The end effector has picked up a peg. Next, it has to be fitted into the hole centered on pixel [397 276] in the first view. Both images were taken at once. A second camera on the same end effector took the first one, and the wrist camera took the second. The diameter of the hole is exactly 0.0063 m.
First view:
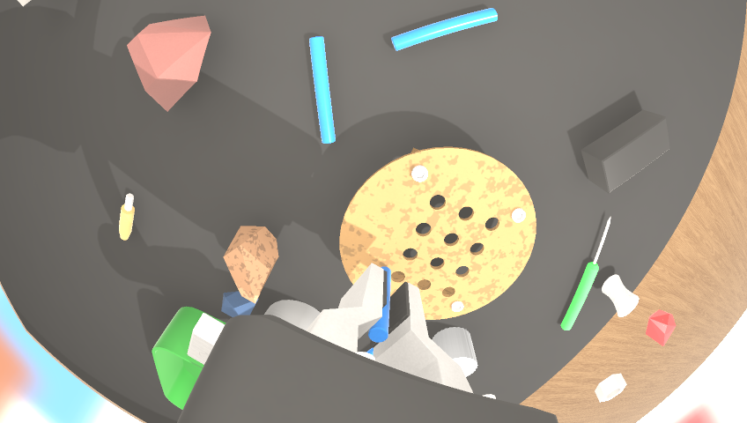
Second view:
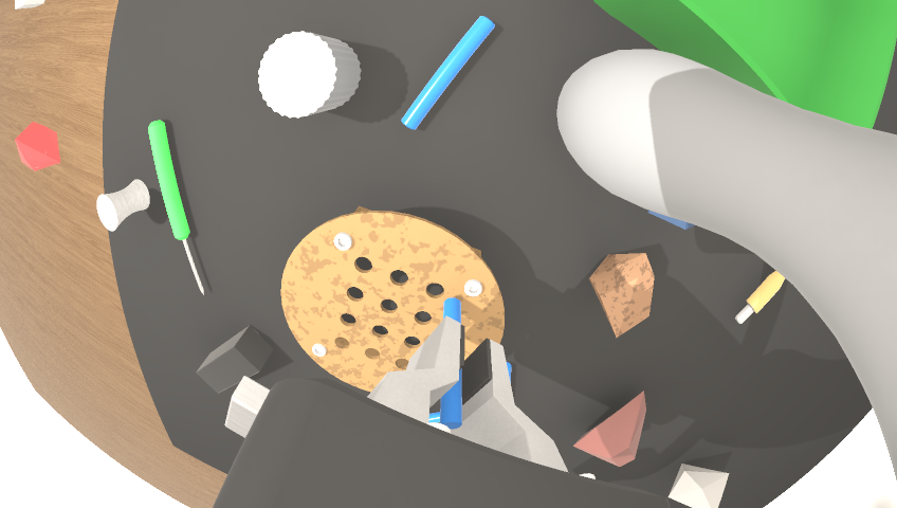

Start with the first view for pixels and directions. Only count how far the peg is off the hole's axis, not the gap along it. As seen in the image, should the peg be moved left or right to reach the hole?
Right
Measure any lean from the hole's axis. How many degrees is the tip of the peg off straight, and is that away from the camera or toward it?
13°, away from the camera
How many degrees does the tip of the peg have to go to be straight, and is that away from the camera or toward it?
13°, toward the camera
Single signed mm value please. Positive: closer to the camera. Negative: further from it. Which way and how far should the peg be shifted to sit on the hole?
-4
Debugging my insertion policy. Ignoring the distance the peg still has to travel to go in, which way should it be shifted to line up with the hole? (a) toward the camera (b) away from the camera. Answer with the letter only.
b
